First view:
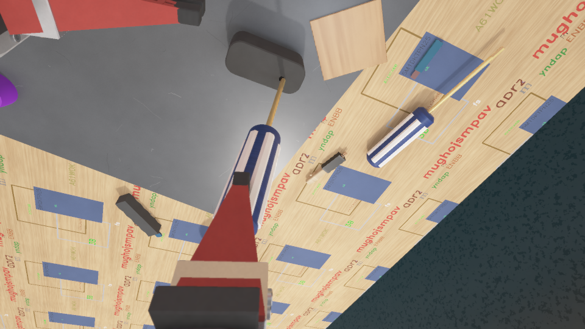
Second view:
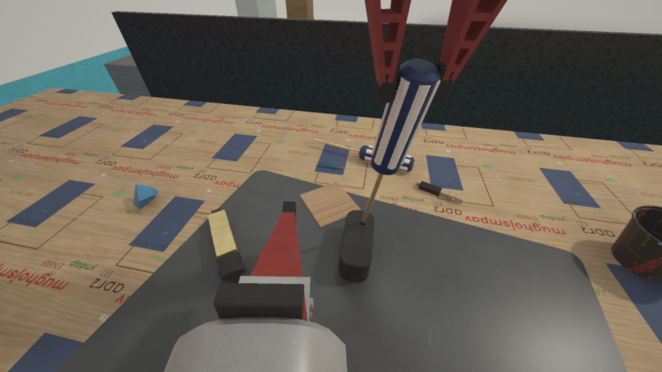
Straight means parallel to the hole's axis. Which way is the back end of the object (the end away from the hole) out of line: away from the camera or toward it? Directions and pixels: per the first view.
Away from the camera

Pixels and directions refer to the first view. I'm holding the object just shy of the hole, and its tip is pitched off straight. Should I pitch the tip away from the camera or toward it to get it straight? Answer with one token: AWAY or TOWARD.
AWAY

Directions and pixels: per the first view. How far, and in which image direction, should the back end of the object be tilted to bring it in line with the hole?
10° to the right

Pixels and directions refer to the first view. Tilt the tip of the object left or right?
Left

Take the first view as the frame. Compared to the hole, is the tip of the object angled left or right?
Right.

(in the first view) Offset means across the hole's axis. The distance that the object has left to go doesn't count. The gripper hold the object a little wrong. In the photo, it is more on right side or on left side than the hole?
Right side

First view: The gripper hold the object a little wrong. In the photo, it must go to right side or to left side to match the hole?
Left side

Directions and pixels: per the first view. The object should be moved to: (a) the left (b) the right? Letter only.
a
